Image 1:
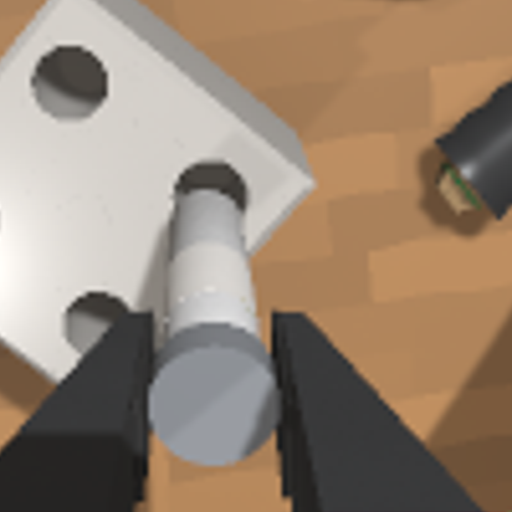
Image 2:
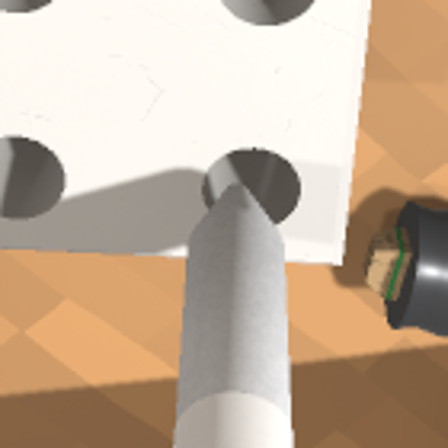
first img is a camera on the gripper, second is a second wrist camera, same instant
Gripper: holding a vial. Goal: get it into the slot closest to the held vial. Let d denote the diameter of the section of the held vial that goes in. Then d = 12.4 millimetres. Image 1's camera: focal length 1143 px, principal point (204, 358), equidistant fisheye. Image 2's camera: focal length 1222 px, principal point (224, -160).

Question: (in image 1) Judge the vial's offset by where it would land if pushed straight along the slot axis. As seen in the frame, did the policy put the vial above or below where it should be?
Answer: Below
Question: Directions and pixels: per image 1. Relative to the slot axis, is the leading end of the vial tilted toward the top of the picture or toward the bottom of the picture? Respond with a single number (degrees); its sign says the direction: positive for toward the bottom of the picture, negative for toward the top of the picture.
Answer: -2
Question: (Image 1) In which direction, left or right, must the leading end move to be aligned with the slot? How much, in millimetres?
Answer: 1 mm right
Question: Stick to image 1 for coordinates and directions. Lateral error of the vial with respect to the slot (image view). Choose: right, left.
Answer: Left
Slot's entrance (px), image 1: (210, 197)
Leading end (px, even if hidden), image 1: (204, 207)
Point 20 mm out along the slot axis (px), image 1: (210, 226)
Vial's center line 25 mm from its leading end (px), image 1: (206, 251)
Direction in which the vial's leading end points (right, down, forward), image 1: [-0.01, -0.40, 0.92]
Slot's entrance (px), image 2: (251, 189)
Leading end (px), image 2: (236, 192)
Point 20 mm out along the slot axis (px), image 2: (254, 292)
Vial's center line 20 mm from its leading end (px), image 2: (235, 300)
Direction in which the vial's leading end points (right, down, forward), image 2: [0.02, -0.38, 0.92]
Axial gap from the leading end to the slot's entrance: 0 mm
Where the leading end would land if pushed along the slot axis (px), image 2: (236, 191)
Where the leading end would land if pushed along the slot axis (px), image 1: (204, 206)
